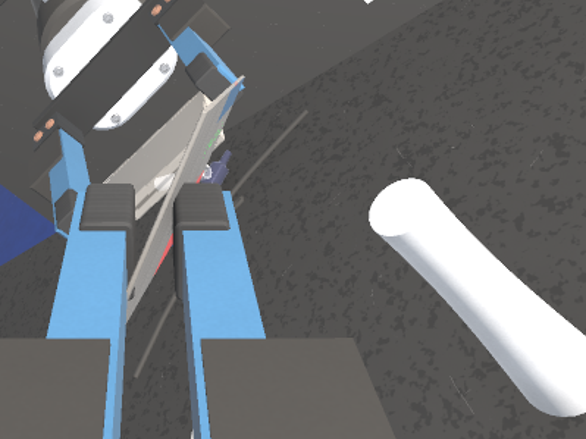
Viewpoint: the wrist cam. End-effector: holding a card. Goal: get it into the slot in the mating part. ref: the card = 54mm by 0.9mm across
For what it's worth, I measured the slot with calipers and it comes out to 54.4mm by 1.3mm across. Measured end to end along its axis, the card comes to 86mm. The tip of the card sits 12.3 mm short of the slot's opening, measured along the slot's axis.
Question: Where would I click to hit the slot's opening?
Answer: [149, 196]
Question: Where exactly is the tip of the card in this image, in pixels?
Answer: [206, 162]
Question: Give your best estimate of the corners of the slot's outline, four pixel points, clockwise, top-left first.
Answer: [91, 247], [207, 139], [210, 142], [94, 249]
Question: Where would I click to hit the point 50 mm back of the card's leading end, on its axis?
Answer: [177, 203]
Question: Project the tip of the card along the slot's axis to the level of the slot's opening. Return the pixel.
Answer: [203, 146]
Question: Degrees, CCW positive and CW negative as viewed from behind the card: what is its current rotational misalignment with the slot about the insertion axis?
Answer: 23°
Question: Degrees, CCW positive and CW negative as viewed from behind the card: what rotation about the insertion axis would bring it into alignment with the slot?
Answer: -23°
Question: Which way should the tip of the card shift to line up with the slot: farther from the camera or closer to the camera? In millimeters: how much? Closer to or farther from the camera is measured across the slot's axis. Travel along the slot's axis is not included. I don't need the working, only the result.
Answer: Farther, 15.4 mm
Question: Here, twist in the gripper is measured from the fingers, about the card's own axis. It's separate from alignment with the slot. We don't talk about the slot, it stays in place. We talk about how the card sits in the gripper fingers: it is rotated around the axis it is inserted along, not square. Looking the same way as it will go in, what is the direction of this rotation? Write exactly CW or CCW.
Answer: CW
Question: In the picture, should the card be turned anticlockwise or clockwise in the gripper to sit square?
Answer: anticlockwise
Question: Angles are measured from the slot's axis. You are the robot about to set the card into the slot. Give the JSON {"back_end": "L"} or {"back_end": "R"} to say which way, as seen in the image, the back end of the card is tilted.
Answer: {"back_end": "L"}
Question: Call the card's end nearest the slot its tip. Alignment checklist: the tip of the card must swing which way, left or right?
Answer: left
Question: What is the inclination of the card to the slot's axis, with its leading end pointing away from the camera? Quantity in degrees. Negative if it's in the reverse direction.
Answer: 13
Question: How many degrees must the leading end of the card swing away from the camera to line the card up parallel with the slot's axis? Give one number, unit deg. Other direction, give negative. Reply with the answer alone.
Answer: -13
